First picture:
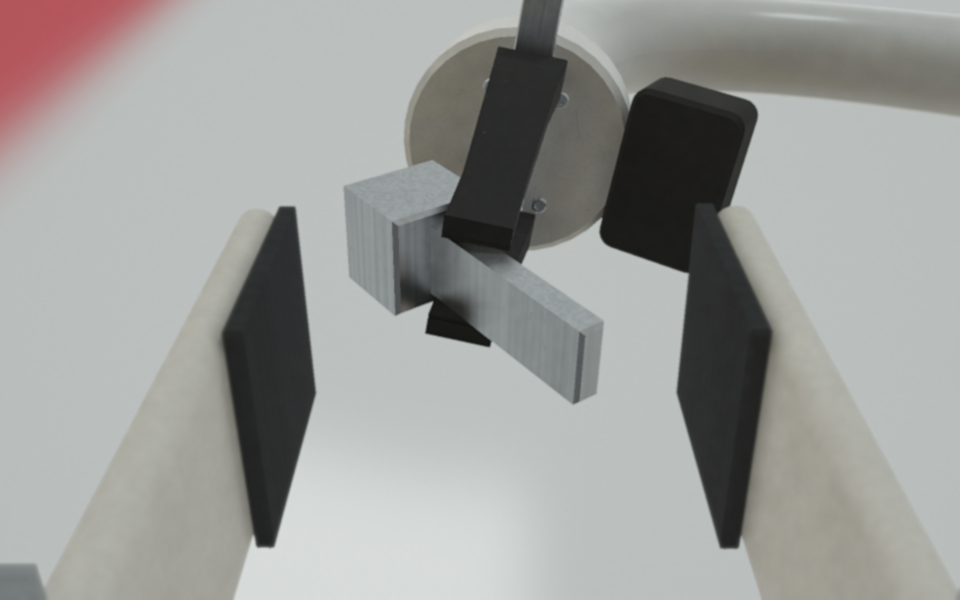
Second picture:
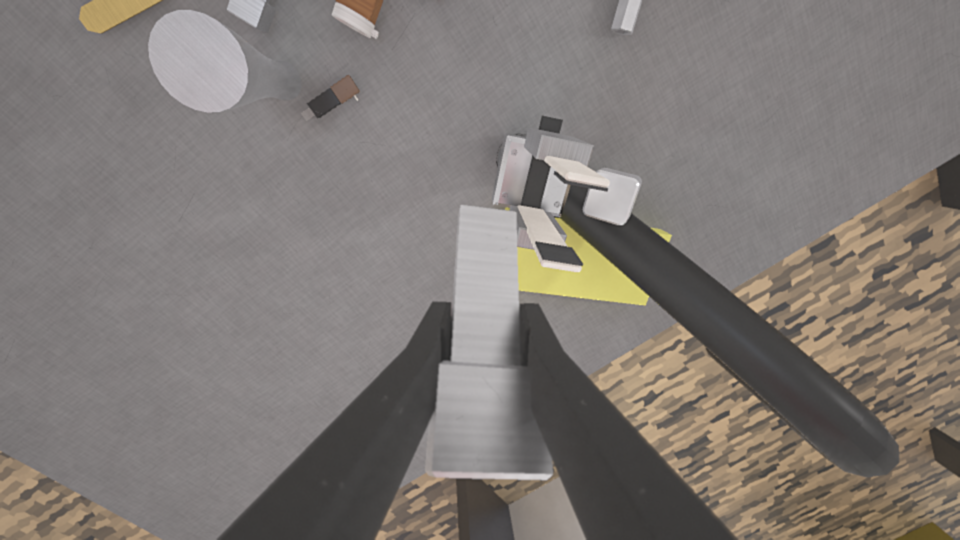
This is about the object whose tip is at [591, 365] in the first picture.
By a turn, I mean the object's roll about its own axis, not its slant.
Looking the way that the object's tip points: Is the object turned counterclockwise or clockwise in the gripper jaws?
Clockwise
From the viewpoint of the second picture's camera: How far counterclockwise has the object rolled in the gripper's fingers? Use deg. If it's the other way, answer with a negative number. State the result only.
-11
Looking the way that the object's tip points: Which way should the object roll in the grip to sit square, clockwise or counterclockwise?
Counterclockwise
